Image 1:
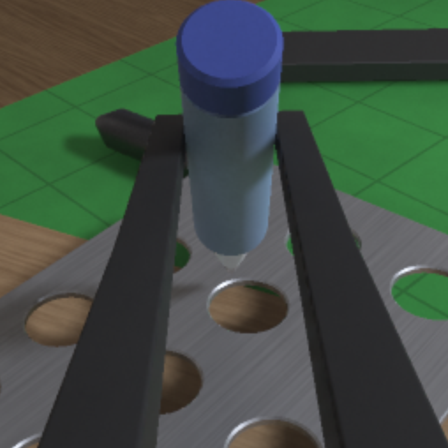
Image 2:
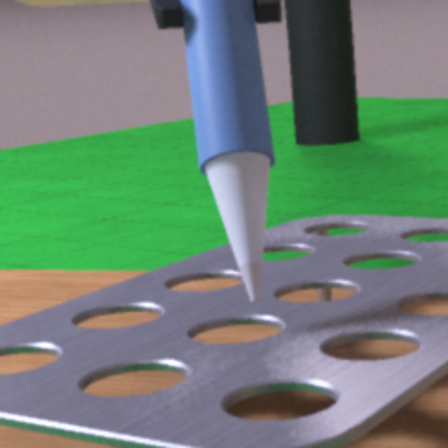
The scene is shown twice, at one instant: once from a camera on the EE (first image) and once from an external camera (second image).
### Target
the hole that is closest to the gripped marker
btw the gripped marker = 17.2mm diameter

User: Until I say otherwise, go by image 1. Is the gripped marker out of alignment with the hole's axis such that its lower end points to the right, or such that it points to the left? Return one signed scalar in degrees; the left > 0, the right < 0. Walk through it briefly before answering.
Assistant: Lower end at [231, 270]
50 mm back along its center line: [230, 188]
If it were straight, that would be at [226, 103]
The difference has a component of 3.0 px to the right
At about 4.47 px/mm, that's 3.0 / 4.47 = 0.7 mm
Its top leans asin(0.7 / 50) = 1° that way, so its lower end points to the left
Answer: 1
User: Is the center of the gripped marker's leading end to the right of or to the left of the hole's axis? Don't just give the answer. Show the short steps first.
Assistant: Lower end at [231, 270], hole at [247, 304]
Gap along the axis ≈ 7.3 mm
Pushed straight in, it lands at [231, 291]
Its miss has a component of 15.9 px to the left
Scale that way ≈ 3.78 px/mm
Offset = 15.9 / 3.78 = 4.2 mm
Answer: left
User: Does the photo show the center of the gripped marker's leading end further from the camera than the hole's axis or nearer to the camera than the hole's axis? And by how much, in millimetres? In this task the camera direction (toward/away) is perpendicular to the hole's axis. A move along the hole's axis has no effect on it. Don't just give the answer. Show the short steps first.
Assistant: Image 1: lower end at [231, 270], hole at [247, 304]
Image 2: lower end at [255, 301], hole at [236, 328]
Let g be the gap along the axis, d the offset away from image 1's camera, and s the offset to the right in image 1
s ≈ -4.2 mm
In image 1 it looks 8.9 mm out along the axis: 0.75 g + 0.66 d + 0.01 s = 8.9
In image 2 it looks 5.6 mm out along the axis: 0.96 g - 0.28 d - 0.02 s = 5.6
Solving: g = 7.3 mm, d = 5.3 mm
Answer: 5.3 mm further
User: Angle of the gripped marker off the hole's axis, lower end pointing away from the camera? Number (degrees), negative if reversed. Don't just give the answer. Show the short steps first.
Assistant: If it were straight, the gripped marker would be seen about 51° from end-on
It's seen about 20° from end-on
Its top leans 51 - 20 = 31° nearer to the camera, so its lower end points further from the camera
Answer: 31
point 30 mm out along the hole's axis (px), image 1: [246, 211]
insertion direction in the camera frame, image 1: [0.06, 0.86, 0.51]
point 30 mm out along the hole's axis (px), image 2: [226, 196]
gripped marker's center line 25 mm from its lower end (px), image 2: [241, 194]
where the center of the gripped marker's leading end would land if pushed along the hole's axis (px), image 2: [257, 333]
